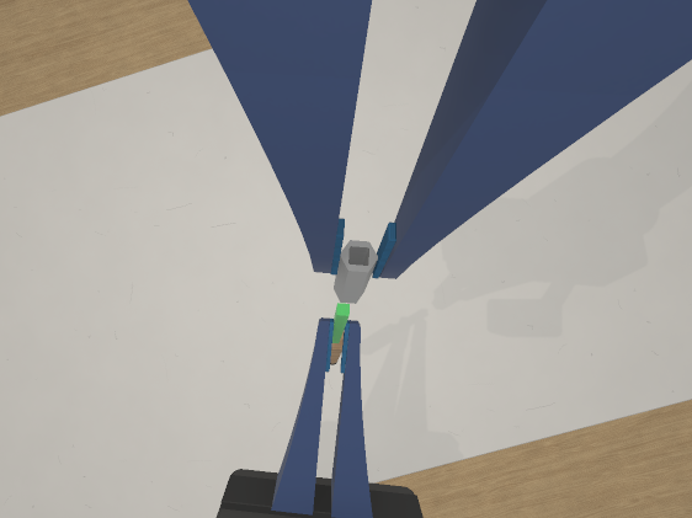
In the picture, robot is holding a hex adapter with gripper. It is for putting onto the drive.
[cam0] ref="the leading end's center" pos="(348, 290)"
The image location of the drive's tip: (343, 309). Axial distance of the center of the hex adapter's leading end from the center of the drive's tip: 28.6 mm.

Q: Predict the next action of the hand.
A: It's lined up and straight, so slide it straight on.
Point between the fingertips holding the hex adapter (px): (354, 269)
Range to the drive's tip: 18.1 cm
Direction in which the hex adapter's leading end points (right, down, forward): [0.00, 0.40, 0.92]
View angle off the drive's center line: 17°
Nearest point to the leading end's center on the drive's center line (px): (348, 290)
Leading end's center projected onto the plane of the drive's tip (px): (343, 309)
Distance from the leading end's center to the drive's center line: 0.0 mm
